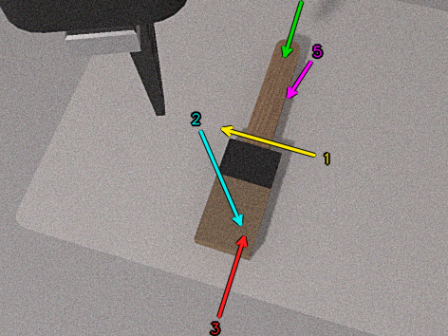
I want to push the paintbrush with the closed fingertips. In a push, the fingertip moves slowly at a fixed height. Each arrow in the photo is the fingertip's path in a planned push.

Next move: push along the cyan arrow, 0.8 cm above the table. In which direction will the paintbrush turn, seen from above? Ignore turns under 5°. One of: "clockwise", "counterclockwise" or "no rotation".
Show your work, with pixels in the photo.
The push goes from [200, 131] to [240, 223].
In the photo, it goes mostly down.
The center of mass is at [254, 152].
The push's line passes left of the center of mass.
Pushing down, left of the center of mass, turns it counterclockwise.
Answer: counterclockwise
